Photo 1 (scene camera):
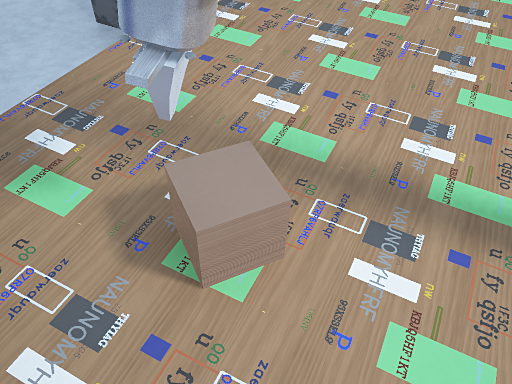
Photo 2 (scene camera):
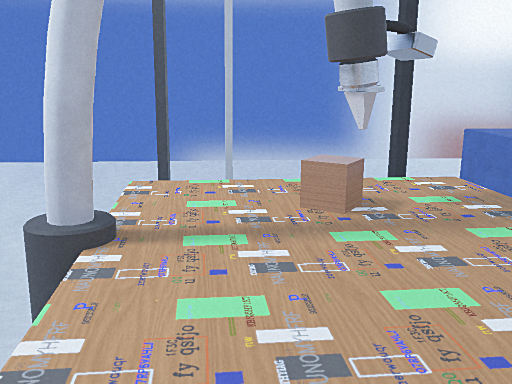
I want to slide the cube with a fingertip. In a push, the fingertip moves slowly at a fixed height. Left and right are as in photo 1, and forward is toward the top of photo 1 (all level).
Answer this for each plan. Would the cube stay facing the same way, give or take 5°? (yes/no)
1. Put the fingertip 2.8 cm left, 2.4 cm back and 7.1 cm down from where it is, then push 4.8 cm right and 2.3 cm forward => no
